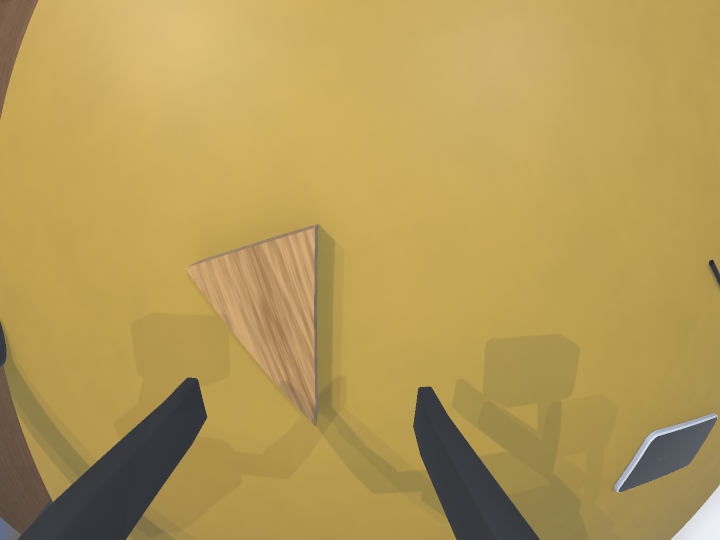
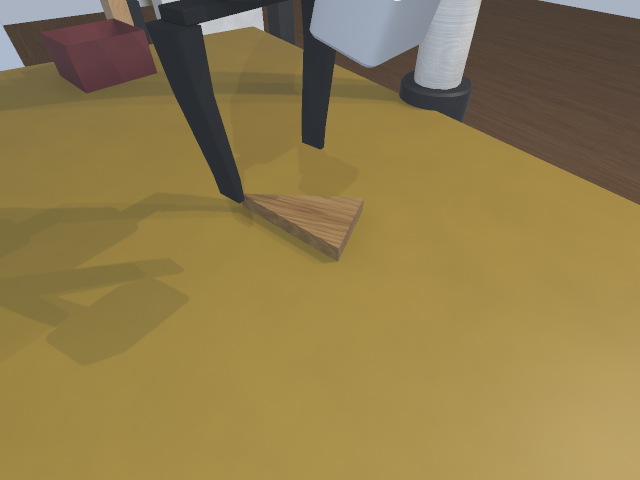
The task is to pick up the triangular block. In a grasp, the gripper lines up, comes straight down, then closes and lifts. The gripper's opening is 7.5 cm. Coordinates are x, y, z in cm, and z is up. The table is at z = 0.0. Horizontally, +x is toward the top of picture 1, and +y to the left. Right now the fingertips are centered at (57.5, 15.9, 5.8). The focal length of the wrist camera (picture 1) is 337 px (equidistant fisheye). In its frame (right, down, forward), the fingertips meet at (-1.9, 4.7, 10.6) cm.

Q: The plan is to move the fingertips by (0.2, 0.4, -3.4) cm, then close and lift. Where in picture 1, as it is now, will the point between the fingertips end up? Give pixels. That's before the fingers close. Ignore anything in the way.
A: (303, 354)

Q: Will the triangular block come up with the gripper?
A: No
